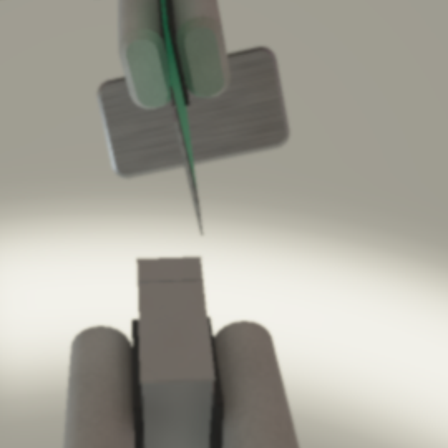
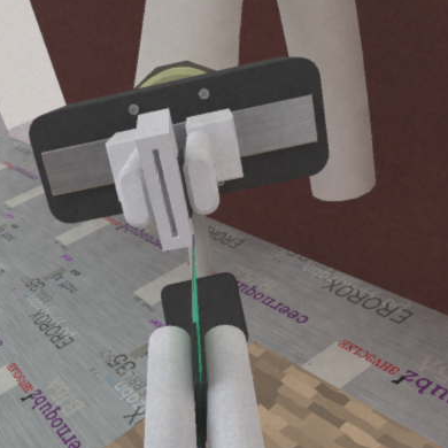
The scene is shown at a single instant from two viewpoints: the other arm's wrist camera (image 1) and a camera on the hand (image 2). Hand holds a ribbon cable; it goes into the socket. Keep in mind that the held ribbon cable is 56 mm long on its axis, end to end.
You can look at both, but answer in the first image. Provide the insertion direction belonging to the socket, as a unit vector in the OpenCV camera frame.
[0.02, 0.70, -0.71]
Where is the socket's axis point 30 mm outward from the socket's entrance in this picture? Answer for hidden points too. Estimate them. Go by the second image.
[165, 243]
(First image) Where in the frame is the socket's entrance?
[168, 336]
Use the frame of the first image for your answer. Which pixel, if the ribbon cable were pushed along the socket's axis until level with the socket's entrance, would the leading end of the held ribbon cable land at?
[200, 283]
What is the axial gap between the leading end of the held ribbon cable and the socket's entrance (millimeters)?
25 mm
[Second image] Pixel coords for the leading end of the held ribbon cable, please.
[192, 270]
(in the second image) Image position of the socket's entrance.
[165, 195]
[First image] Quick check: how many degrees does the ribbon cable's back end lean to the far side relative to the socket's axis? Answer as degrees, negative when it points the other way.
-2.2
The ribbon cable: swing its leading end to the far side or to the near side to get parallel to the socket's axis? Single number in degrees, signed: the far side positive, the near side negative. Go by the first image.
-2.2
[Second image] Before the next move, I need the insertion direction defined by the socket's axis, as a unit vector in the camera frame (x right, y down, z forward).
[0.01, -0.55, 0.84]
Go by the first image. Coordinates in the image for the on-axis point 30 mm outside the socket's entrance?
[160, 218]
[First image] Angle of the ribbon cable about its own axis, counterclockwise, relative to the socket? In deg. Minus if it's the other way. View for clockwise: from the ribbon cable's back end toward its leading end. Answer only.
-11.1
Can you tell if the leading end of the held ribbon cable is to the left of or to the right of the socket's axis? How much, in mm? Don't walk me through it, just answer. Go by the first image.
right, 6 mm
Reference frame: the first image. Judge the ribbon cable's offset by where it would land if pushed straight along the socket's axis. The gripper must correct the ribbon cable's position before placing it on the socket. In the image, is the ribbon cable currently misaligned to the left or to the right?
To the right
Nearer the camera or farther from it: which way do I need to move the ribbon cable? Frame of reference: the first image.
Farther from it.
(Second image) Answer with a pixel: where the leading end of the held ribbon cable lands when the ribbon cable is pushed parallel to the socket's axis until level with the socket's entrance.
[189, 229]
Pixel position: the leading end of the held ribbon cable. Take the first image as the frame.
[189, 182]
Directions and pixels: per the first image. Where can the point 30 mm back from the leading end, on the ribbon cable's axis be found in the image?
[177, 84]
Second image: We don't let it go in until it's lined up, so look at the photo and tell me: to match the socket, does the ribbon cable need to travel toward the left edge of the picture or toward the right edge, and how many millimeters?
Toward the left edge, 7 mm
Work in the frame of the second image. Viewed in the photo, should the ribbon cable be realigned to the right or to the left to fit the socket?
Left
